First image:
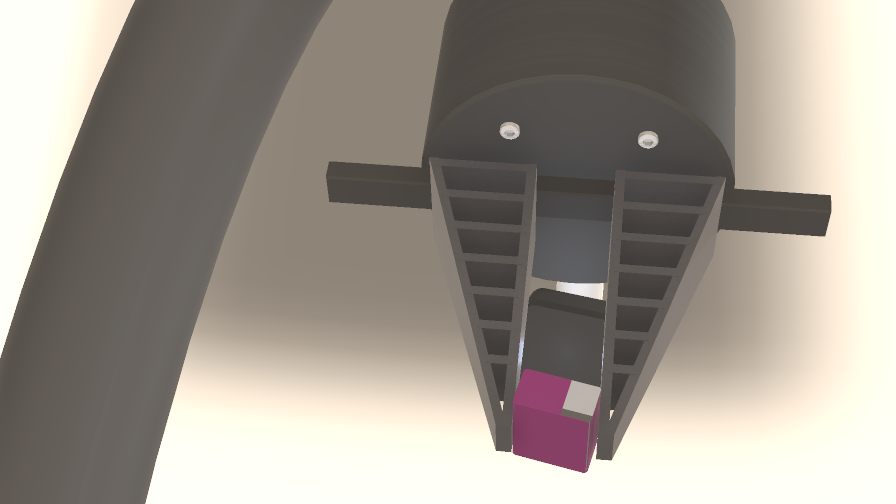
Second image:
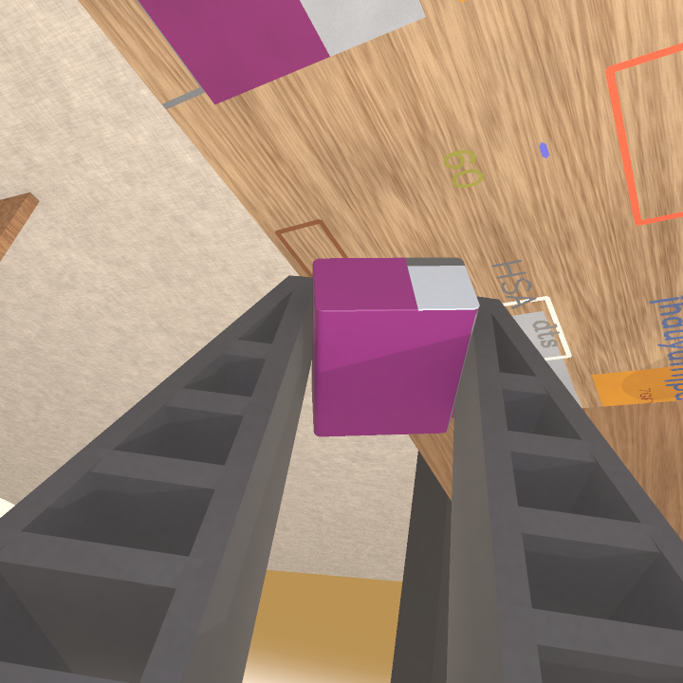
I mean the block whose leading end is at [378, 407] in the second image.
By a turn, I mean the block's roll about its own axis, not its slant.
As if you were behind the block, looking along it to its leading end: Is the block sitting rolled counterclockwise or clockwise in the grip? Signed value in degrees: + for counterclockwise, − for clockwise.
+12
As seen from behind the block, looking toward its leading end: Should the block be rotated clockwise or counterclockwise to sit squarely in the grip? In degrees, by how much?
Clockwise, 12°
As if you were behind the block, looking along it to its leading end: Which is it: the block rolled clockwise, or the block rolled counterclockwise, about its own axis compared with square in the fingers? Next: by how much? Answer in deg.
Counterclockwise, 12°
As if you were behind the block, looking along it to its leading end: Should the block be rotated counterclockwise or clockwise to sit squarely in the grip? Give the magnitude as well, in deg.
Clockwise, 12°
